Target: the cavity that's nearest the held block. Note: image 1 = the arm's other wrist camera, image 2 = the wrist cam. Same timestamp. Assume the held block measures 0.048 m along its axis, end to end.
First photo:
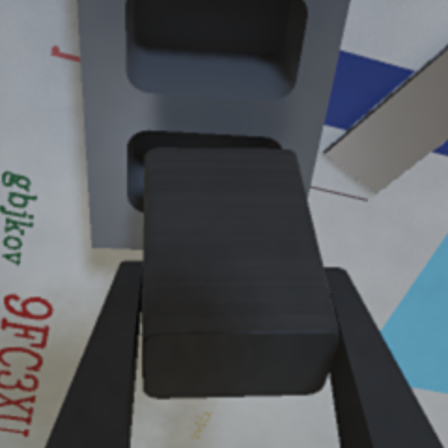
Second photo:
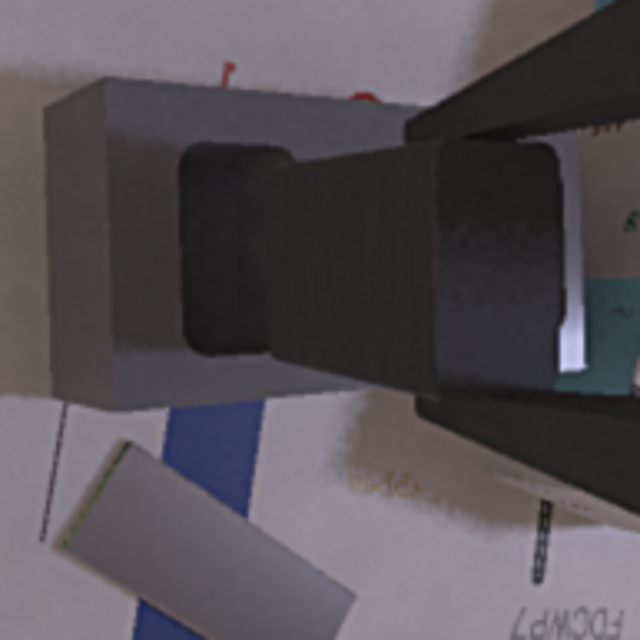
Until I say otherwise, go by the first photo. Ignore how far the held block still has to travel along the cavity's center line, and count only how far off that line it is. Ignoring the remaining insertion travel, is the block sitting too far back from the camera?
No.
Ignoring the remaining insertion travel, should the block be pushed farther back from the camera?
Yes.
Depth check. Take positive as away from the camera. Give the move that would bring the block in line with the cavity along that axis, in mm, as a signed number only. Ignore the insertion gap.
+7.4
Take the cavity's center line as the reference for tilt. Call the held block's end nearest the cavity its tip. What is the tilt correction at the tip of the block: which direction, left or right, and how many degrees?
Right, 3°
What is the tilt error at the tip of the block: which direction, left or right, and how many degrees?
Left, 3°
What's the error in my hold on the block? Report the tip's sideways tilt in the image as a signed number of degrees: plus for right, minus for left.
-3°
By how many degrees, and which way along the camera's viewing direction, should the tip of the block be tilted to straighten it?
6° away from the camera
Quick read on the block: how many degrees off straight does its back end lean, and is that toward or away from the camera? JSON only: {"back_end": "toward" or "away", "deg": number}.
{"back_end": "away", "deg": 6}
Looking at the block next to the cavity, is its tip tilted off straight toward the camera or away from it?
Its tip is tilted off toward the camera.
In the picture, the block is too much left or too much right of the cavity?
Too much right
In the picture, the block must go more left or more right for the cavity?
More left
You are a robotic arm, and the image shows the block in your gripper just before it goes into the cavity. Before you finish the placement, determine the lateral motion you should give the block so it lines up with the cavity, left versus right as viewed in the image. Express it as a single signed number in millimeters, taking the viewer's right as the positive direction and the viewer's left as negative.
-3.7 mm
